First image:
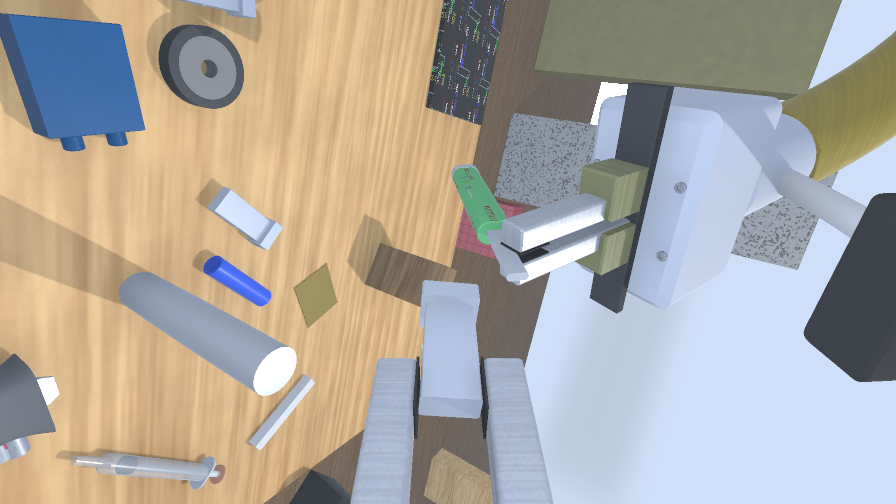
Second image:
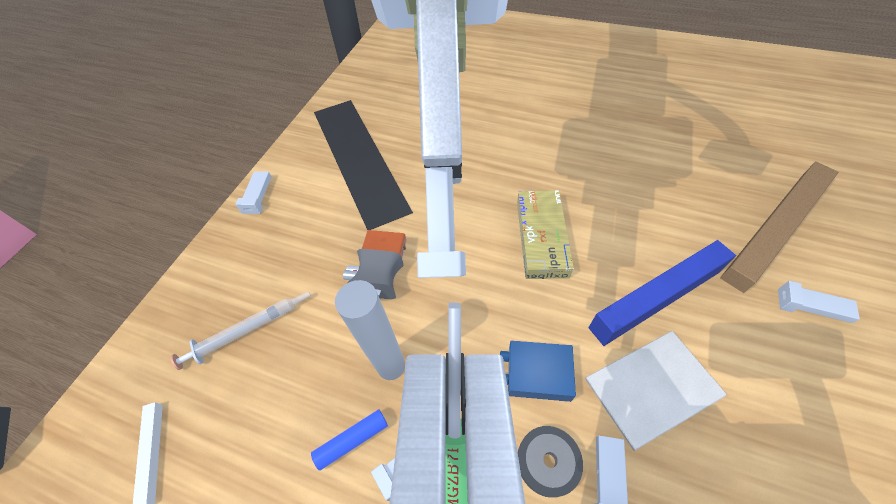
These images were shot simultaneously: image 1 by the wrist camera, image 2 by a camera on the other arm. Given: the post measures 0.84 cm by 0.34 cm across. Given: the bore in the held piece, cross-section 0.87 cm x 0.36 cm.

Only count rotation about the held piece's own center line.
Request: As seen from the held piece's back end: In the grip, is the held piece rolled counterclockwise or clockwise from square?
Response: clockwise
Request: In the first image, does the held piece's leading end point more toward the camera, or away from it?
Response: away
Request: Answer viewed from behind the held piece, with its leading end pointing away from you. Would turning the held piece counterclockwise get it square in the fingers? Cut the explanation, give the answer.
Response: yes
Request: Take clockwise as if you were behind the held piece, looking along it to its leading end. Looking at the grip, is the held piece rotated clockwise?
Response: yes
